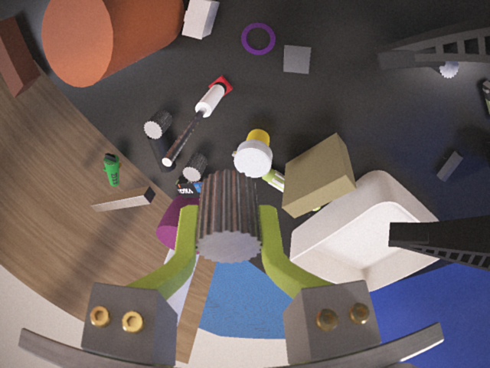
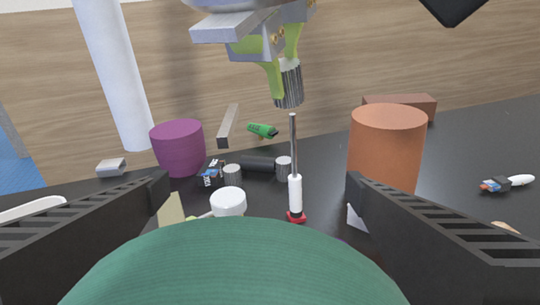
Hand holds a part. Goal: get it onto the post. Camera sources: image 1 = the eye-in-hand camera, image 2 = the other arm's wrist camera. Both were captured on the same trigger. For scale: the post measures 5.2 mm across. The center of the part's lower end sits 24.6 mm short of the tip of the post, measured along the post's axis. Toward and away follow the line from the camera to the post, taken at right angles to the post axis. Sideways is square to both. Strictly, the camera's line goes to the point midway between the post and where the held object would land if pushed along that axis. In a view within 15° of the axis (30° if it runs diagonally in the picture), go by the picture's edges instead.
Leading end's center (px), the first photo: (228, 189)
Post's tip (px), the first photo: (166, 162)
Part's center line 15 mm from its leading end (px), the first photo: (228, 224)
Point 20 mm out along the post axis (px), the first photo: (149, 190)
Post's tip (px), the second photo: (292, 114)
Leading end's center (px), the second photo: (289, 100)
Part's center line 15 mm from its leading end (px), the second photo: (285, 78)
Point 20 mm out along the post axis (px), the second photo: (291, 88)
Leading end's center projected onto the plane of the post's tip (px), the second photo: (290, 136)
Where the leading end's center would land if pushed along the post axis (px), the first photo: (241, 149)

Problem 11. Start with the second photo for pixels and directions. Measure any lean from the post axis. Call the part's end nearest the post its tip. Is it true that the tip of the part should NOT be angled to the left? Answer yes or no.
no

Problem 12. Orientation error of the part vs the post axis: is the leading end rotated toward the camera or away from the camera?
Away

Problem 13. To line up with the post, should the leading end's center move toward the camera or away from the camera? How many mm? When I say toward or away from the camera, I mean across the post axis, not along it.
Away, 40.4 mm
